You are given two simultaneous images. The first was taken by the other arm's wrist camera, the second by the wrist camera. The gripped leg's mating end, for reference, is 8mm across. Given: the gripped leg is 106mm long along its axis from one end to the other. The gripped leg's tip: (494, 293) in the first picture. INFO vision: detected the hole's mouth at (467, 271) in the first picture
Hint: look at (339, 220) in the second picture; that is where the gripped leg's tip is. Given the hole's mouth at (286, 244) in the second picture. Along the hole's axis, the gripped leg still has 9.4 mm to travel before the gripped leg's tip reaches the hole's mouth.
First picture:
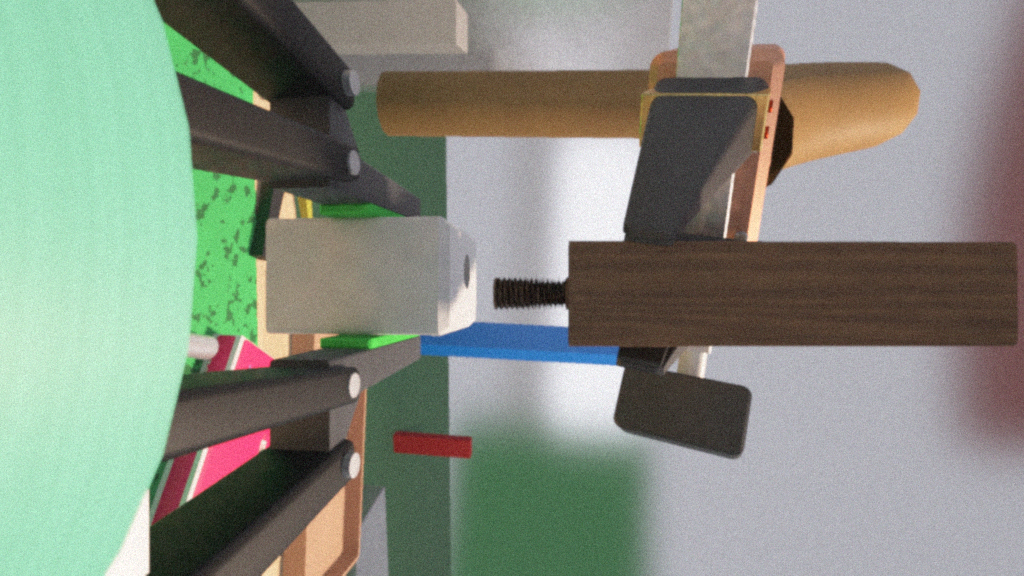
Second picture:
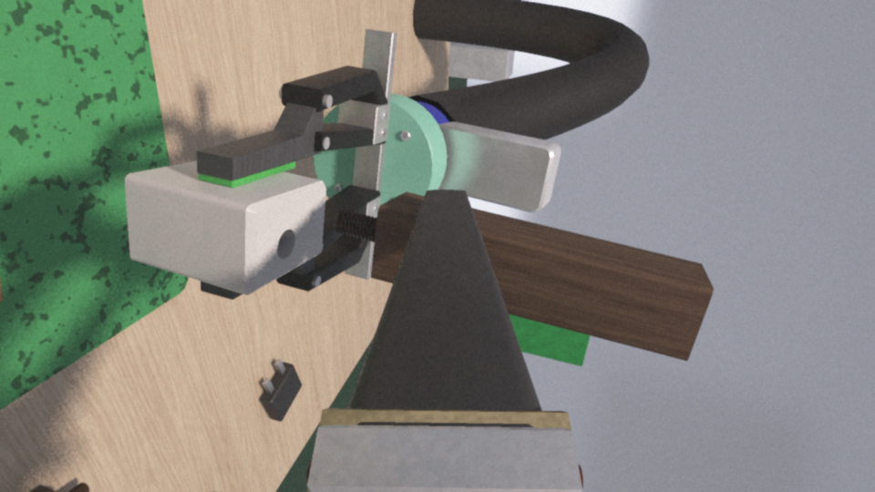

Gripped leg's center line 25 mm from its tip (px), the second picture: (412, 239)
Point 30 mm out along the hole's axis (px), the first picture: (580, 271)
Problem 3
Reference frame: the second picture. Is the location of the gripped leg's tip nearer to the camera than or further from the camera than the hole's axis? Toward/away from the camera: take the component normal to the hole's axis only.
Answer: Further
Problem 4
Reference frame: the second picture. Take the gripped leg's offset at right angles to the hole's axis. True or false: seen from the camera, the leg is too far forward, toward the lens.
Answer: False
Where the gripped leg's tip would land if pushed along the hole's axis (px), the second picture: (313, 214)
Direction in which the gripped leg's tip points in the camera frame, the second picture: [-0.94, -0.24, 0.25]
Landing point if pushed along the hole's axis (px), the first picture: (455, 293)
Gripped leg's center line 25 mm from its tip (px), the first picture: (601, 293)
